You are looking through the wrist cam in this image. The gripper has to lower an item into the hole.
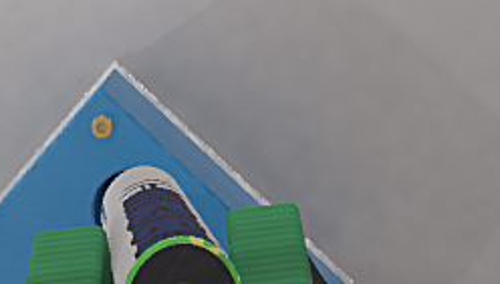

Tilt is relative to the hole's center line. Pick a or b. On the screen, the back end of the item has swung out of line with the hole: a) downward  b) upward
b
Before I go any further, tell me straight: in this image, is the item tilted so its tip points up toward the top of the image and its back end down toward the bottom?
No
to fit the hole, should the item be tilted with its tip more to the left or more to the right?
right
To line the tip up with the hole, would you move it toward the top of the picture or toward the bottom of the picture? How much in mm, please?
7.2 mm down
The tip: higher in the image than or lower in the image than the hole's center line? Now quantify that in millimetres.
7.2 mm higher
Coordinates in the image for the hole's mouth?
[130, 210]
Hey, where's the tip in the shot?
[143, 210]
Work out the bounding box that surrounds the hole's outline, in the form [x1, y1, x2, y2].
[93, 171, 166, 250]
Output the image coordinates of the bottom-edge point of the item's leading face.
[143, 257]
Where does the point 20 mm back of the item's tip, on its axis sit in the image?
[155, 240]
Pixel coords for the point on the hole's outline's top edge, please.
[130, 170]
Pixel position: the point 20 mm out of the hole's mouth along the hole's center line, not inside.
[123, 240]
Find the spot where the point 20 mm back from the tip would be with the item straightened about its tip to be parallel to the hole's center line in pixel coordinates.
[138, 247]
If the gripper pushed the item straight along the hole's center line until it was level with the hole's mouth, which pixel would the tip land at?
[148, 172]
